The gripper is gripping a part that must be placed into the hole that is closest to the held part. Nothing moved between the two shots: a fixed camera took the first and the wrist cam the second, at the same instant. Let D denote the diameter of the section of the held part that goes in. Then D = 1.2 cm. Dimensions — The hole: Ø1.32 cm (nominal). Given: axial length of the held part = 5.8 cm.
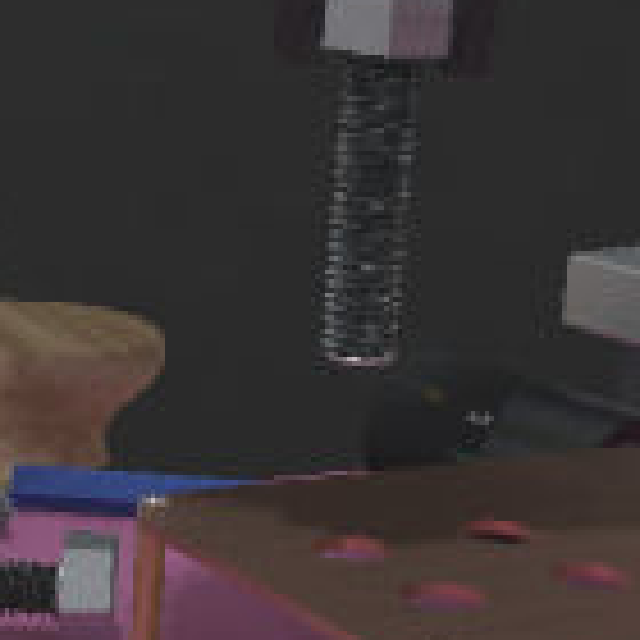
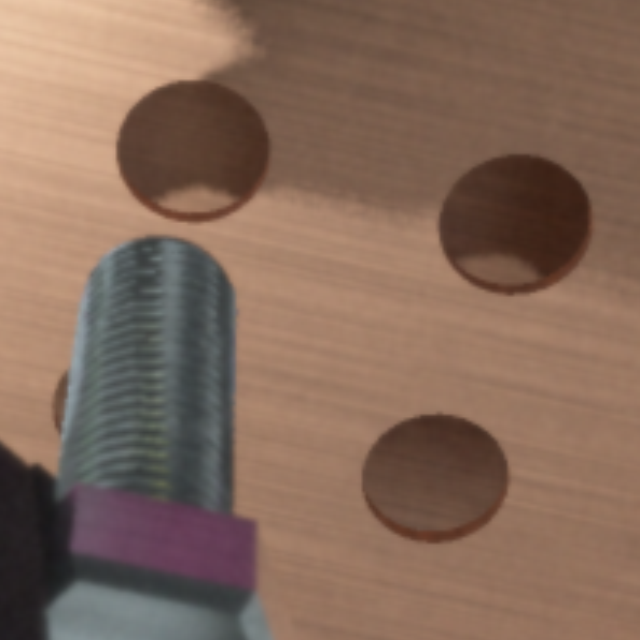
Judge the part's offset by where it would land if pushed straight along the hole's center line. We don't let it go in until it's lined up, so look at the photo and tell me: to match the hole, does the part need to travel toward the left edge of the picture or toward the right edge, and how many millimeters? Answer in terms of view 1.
Toward the right edge, 1.5 mm
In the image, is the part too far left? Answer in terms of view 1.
Yes
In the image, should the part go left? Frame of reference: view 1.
No
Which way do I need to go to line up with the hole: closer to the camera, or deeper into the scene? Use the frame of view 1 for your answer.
Deeper into the scene.
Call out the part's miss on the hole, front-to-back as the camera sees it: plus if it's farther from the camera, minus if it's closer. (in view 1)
-1.3 mm
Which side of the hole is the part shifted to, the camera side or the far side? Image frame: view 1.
The camera side, 1.3 mm.
